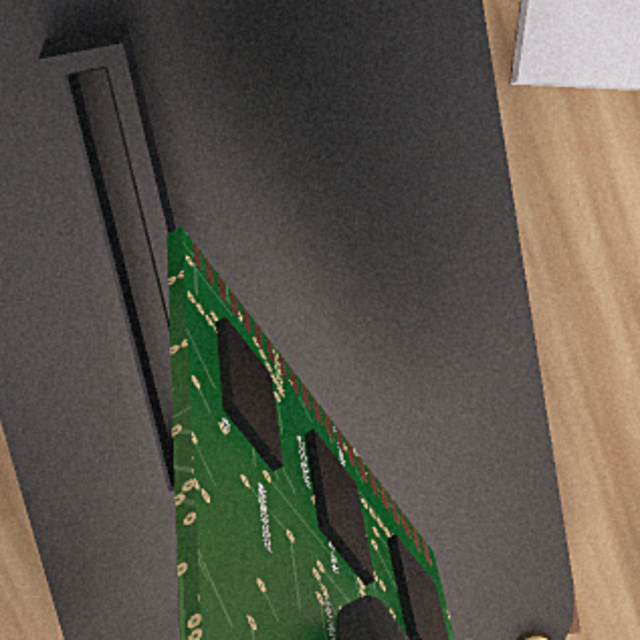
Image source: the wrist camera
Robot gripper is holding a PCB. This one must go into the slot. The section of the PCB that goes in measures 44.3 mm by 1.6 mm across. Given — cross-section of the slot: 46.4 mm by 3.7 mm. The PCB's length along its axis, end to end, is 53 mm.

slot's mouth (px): (139, 289)
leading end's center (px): (306, 400)
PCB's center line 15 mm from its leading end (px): (322, 499)

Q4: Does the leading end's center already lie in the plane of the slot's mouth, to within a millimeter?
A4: no
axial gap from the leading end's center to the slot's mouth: 11 mm
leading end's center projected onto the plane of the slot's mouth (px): (302, 341)
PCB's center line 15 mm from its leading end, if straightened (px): (312, 490)

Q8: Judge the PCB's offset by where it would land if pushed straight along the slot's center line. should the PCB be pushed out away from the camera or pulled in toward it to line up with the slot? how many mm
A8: pulled in toward the camera, 5 mm

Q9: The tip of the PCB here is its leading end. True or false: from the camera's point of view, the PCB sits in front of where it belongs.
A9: False

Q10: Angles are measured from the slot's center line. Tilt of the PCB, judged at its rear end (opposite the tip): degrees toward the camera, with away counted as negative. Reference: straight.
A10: -3°

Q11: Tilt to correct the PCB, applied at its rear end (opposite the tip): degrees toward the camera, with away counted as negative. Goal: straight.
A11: 3°

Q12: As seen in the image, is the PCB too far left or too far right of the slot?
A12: Too far right

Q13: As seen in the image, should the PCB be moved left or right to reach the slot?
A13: Left

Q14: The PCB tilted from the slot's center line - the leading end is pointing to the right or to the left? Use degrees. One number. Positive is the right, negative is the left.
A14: -3

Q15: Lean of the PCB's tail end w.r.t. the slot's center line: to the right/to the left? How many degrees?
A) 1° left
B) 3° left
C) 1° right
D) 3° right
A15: D

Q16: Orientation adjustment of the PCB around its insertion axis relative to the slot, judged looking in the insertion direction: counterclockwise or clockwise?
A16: clockwise
